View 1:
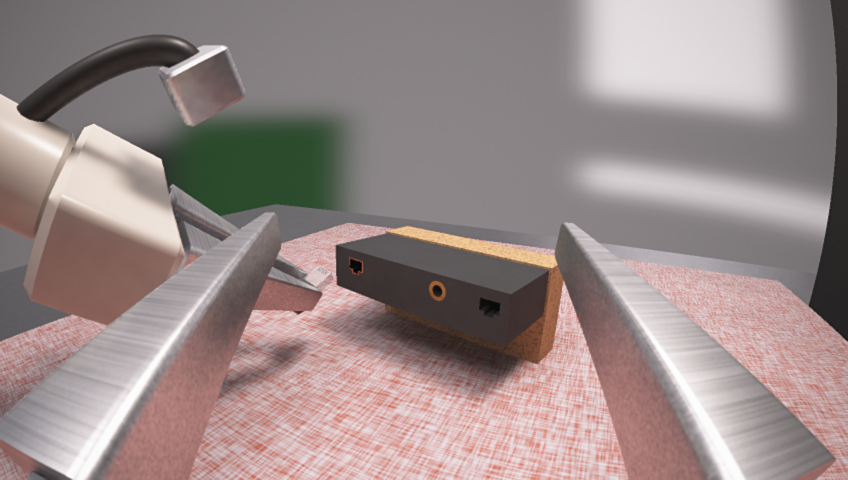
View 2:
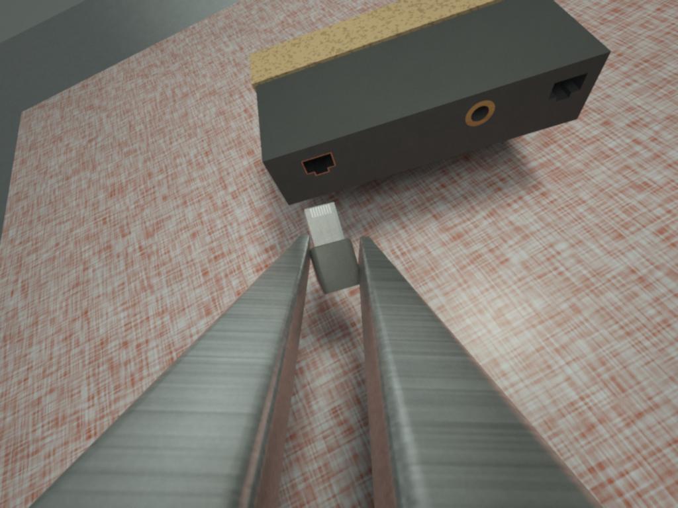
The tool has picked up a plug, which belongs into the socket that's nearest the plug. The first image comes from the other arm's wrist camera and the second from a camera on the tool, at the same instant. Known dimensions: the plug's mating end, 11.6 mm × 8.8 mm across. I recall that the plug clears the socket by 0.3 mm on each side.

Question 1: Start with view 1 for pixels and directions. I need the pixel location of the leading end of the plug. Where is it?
(326, 272)
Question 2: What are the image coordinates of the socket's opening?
(355, 265)
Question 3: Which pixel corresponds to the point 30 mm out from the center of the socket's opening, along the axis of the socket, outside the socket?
(319, 275)
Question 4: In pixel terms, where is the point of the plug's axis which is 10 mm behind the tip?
(315, 282)
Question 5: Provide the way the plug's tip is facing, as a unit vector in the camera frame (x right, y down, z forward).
[0.56, -0.57, 0.60]
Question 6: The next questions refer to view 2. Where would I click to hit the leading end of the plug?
(318, 207)
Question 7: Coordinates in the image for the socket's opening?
(318, 163)
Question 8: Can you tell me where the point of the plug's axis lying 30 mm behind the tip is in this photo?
(339, 282)
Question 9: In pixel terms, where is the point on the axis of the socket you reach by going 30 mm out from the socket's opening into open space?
(330, 220)
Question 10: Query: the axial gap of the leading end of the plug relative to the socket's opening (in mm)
21.8 mm
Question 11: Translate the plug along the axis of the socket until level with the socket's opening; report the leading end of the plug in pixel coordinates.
(310, 167)
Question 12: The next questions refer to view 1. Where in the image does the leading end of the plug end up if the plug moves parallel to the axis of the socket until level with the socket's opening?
(352, 264)
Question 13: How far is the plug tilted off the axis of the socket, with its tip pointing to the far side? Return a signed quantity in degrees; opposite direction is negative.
-10
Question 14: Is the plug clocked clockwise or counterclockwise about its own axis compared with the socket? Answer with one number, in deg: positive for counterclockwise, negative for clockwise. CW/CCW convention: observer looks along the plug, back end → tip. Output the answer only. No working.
-15
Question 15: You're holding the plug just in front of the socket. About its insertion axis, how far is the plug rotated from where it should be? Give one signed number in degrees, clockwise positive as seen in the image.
+15°
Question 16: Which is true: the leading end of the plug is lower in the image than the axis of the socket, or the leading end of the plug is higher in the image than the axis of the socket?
Higher
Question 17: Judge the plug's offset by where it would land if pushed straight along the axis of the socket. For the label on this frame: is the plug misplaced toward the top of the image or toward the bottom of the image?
Top
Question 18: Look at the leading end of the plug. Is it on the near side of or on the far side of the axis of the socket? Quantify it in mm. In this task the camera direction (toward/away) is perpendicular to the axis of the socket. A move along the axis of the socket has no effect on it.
Far side, 3.7 mm
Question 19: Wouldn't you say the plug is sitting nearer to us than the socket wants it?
No
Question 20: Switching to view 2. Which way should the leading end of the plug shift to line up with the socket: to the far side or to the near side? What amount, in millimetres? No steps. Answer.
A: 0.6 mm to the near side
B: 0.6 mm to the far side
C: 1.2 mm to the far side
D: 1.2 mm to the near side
D
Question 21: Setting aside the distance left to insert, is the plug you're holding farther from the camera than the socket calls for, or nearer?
Farther
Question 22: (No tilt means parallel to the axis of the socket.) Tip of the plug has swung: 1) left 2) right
1
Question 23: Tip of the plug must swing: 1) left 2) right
2
